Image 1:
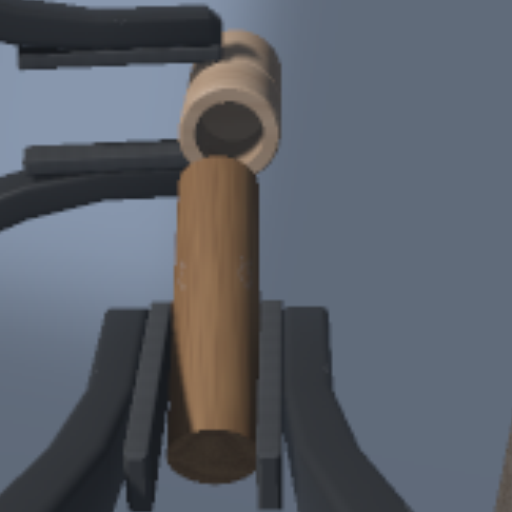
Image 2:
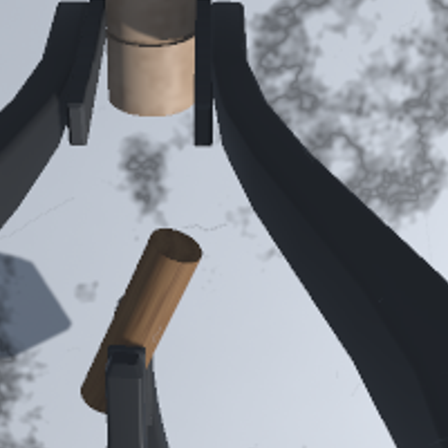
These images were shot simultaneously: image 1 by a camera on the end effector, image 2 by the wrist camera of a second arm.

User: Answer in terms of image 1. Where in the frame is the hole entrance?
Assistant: [229, 134]
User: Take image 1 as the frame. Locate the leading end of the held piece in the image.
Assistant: [218, 186]
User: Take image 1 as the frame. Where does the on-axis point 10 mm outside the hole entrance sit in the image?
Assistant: [226, 160]
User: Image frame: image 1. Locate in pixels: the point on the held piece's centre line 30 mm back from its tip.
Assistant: [215, 383]
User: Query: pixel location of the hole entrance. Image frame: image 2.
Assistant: [152, 99]
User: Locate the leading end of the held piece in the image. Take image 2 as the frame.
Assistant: [176, 245]
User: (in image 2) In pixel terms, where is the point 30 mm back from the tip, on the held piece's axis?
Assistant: [120, 363]
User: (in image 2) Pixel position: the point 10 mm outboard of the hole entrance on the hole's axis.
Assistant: [153, 153]
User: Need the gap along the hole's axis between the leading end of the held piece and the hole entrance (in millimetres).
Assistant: 27.9 mm
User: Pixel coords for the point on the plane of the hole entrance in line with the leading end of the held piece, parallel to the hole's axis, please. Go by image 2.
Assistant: [175, 99]
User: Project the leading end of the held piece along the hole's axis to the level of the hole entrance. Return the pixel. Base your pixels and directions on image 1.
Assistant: [227, 110]
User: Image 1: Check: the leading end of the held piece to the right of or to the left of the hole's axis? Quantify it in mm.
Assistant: Left, 0.6 mm
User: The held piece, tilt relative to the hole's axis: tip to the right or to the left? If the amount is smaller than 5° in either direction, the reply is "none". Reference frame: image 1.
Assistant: none
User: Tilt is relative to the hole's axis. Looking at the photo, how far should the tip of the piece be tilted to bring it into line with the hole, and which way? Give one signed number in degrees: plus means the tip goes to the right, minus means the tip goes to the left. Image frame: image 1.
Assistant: 3.9°
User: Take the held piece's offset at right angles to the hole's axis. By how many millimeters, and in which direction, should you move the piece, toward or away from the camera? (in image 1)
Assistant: 3.5 mm away from the camera
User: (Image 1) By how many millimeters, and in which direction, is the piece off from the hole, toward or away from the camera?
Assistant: 3.5 mm toward the camera
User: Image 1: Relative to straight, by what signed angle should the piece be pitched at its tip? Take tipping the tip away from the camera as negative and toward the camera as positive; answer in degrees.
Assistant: -20.9°
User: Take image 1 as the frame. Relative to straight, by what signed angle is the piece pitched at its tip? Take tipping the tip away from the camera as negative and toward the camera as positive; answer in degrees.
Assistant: +20.9°
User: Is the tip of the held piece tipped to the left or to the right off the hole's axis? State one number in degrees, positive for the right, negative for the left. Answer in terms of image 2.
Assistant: 21.1
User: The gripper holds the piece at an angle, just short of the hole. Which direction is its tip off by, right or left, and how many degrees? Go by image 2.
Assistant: Right, 21.1 degrees
